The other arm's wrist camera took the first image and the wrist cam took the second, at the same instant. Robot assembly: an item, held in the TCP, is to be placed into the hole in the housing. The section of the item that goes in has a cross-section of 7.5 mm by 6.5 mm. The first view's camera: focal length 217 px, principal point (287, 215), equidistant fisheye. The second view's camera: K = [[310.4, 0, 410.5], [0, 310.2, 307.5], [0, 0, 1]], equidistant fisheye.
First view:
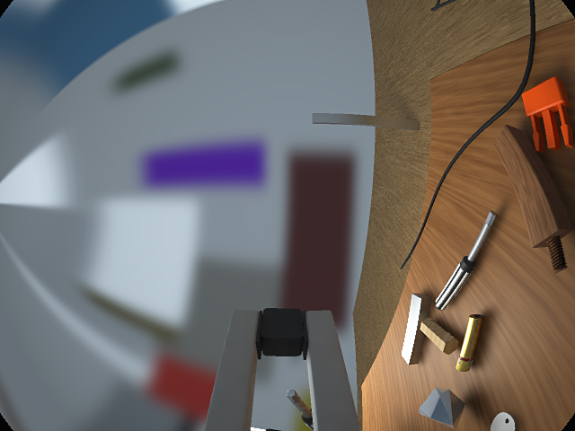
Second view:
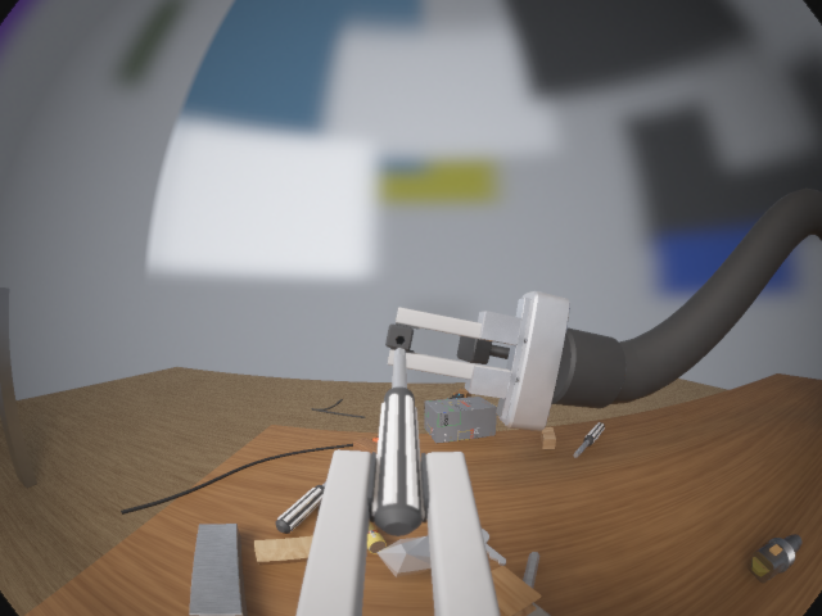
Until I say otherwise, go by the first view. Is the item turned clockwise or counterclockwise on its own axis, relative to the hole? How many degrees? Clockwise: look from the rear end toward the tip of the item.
Clockwise, 6°

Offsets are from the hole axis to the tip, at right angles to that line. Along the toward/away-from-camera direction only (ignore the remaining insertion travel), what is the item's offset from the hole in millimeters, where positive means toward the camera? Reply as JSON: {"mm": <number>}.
{"mm": -1.8}

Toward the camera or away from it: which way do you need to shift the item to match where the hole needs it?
Toward

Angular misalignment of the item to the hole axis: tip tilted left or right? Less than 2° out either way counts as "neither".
Left

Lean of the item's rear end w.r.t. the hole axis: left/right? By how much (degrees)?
Right, 20°
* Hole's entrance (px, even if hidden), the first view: (286, 344)
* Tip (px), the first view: (290, 393)
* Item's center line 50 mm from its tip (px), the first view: (309, 415)
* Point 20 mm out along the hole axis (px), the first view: (285, 365)
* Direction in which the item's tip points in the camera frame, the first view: [-0.32, -0.91, -0.24]
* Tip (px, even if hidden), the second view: (400, 352)
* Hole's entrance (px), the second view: (400, 340)
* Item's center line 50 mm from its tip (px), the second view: (399, 398)
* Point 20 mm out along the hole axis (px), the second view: (401, 342)
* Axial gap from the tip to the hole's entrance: 0.0616 m
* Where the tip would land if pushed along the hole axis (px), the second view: (397, 344)
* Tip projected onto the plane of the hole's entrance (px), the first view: (293, 342)

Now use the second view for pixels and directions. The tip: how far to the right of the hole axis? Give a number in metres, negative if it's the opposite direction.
-0.0023
